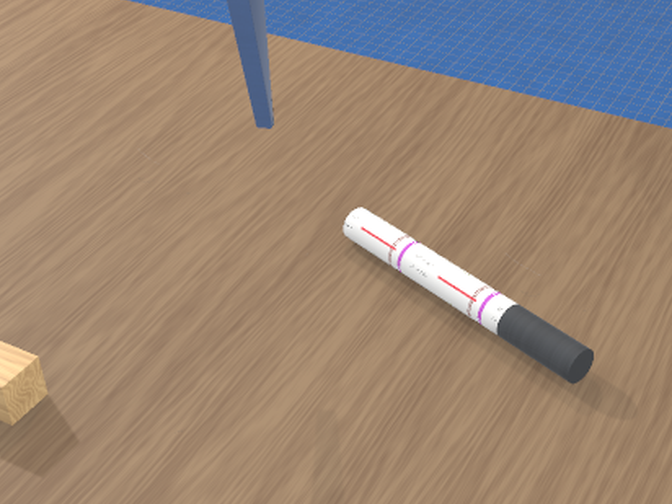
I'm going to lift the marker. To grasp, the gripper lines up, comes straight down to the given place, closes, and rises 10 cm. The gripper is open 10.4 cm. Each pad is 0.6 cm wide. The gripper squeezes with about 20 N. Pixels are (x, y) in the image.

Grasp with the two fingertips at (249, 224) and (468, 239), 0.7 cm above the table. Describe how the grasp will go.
It slips out as the fingers close.
